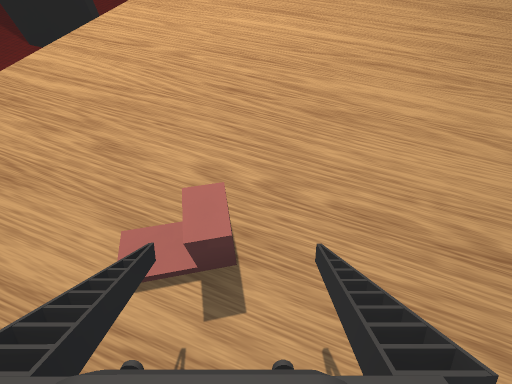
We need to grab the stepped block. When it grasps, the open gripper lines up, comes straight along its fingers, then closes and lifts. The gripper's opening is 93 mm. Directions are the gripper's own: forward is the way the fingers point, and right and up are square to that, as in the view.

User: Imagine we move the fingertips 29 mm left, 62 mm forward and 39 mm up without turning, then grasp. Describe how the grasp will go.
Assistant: The fingers miss it, and close on air.

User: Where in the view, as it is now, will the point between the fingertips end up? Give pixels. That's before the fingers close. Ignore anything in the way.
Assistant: (203, 167)

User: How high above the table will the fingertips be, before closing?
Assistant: 63 mm
